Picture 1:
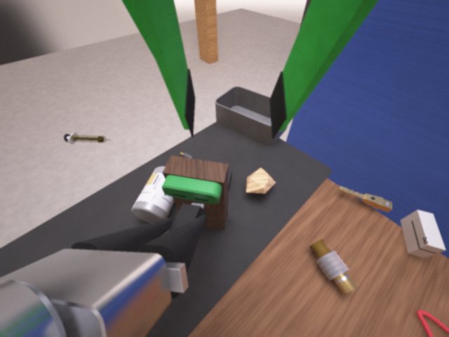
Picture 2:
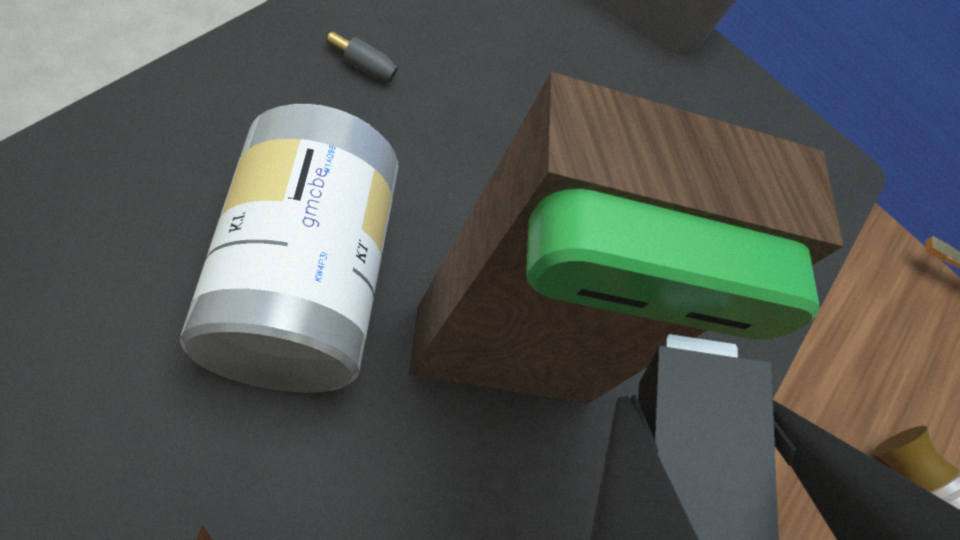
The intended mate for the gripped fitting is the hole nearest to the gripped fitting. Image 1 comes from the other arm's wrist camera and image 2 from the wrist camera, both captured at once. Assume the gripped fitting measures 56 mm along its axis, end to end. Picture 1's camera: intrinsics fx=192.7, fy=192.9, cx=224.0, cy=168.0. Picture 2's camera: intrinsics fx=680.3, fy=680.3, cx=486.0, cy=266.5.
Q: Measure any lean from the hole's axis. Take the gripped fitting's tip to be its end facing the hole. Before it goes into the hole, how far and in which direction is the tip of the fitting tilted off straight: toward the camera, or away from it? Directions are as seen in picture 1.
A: 1.8° toward the camera
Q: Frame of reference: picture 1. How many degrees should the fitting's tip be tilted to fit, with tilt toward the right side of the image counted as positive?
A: -5.7°
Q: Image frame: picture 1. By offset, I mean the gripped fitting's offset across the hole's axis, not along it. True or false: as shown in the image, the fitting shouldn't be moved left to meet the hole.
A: True
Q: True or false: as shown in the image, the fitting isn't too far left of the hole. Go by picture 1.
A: False
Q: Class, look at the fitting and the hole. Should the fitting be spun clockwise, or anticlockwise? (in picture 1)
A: clockwise
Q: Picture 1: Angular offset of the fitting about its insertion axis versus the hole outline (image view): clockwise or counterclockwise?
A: counterclockwise
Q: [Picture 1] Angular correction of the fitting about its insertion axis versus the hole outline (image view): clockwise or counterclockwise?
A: clockwise
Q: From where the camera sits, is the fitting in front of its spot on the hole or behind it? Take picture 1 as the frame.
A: behind
